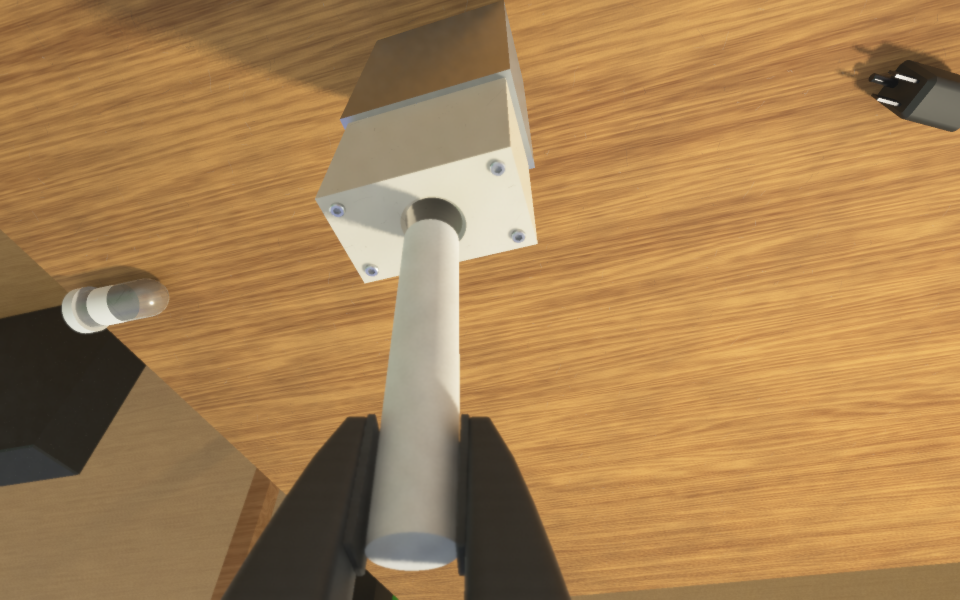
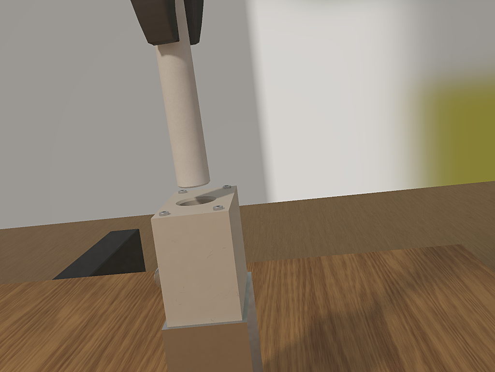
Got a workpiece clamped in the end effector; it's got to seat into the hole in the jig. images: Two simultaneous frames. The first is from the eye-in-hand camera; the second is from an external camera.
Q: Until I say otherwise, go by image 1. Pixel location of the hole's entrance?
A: [433, 224]

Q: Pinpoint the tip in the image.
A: [431, 240]

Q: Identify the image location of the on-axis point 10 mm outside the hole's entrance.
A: [431, 242]

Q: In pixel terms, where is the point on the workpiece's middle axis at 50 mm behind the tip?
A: [424, 357]

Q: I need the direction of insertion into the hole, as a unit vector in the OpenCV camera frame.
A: [0.00, -0.68, 0.73]

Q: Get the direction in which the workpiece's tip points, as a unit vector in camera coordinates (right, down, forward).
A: [-0.04, -0.68, 0.73]

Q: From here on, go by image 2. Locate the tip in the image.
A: [194, 184]

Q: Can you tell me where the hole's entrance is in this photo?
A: [196, 200]

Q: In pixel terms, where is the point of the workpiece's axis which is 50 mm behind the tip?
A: [179, 90]

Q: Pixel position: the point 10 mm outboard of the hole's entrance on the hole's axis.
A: [193, 182]

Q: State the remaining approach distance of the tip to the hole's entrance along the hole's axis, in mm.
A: 9.0 mm

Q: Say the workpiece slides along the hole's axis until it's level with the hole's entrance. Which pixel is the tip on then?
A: [196, 200]

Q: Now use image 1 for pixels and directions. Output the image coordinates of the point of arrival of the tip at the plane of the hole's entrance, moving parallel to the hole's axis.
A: [433, 224]

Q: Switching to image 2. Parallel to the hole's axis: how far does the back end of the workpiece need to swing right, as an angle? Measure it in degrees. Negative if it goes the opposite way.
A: 1

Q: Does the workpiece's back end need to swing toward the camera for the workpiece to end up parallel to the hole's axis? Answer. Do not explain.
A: no

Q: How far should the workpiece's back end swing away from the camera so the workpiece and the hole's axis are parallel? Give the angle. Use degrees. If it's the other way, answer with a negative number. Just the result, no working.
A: 2
